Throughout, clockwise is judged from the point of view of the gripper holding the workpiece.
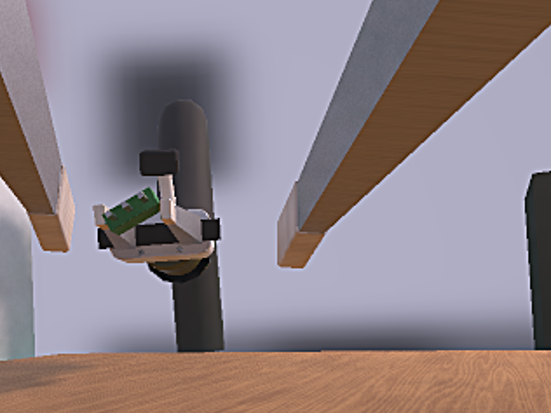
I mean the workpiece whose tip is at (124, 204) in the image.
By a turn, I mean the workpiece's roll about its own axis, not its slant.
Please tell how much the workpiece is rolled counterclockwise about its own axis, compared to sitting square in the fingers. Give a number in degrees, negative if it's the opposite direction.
-25
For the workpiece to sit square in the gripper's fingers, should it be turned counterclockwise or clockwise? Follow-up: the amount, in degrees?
25° counterclockwise
